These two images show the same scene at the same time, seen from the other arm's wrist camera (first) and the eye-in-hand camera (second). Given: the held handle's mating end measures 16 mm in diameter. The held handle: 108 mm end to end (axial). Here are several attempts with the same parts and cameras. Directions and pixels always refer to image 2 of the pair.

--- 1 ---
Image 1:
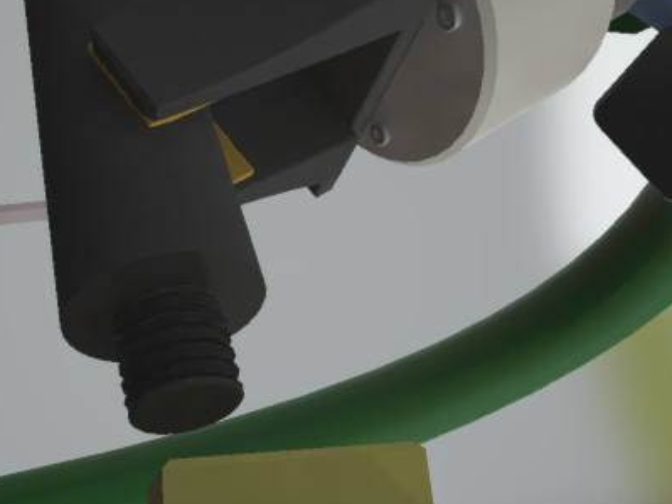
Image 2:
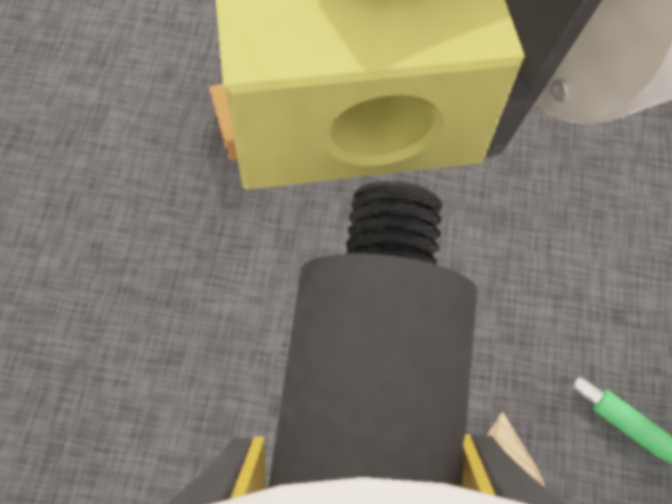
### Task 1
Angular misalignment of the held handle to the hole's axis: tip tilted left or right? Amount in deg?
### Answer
17° right
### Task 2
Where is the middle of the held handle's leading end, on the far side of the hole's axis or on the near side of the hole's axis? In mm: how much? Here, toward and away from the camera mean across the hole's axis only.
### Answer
9.8 mm to the far side
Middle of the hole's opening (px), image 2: (384, 132)

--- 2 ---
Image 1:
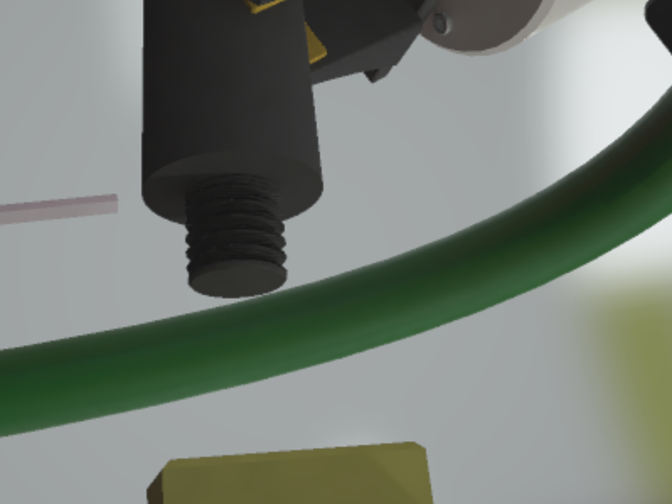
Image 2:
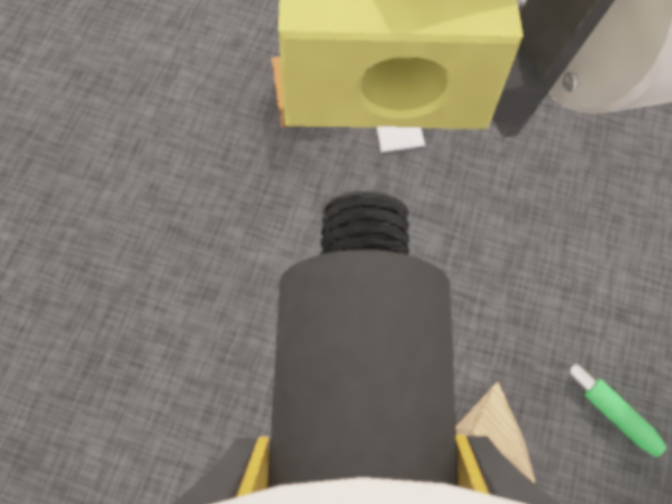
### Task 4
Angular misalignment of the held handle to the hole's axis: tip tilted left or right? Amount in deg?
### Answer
1° right
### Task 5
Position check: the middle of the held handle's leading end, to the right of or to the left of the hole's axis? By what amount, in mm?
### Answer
8.3 mm left
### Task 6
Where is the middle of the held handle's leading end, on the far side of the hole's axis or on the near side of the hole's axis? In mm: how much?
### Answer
0.9 mm to the near side
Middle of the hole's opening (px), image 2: (404, 89)

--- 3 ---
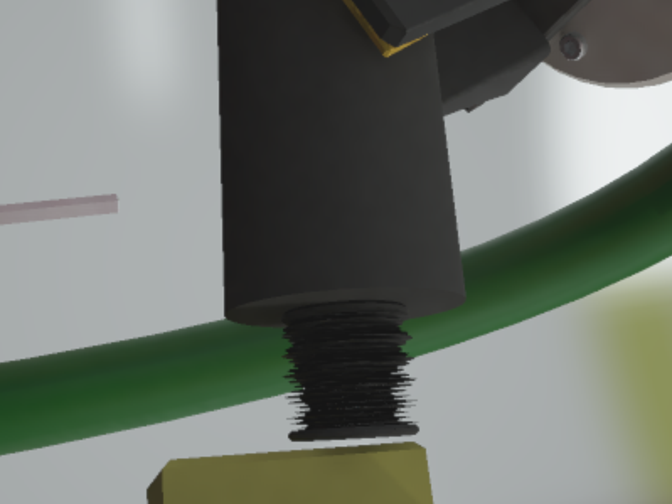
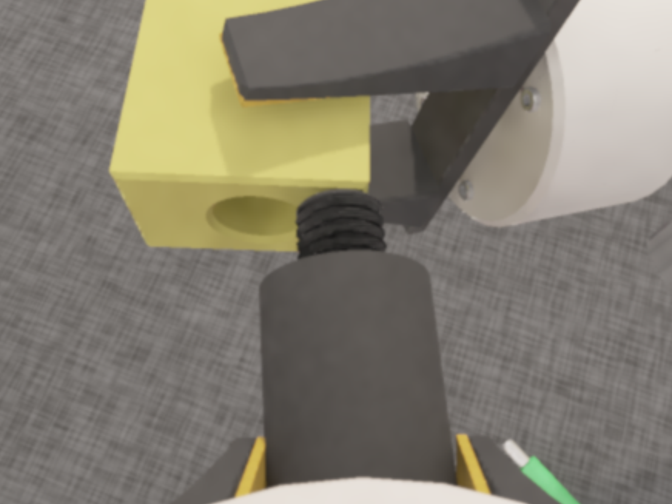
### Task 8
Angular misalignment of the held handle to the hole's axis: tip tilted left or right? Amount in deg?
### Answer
6° left
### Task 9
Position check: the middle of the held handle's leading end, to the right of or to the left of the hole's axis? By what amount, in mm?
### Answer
14.7 mm right
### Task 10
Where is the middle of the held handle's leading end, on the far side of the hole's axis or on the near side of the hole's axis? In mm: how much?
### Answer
9.2 mm to the near side
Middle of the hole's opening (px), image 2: (258, 221)
